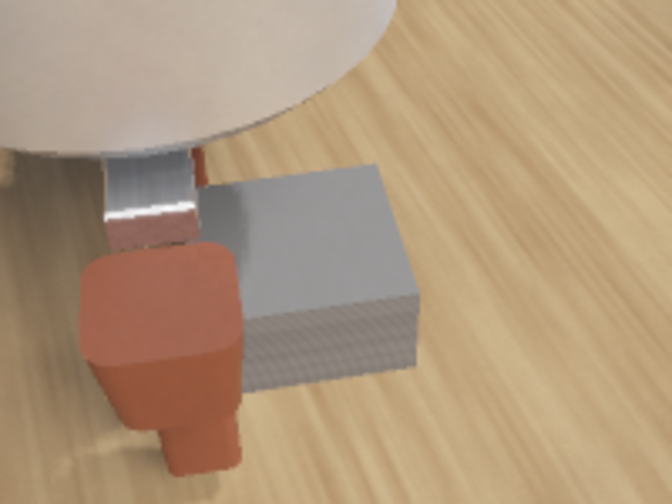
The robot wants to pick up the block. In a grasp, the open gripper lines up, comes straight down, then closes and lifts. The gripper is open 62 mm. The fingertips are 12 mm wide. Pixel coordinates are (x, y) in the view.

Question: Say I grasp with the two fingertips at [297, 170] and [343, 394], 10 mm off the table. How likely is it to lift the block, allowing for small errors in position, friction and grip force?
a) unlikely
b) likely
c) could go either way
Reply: b
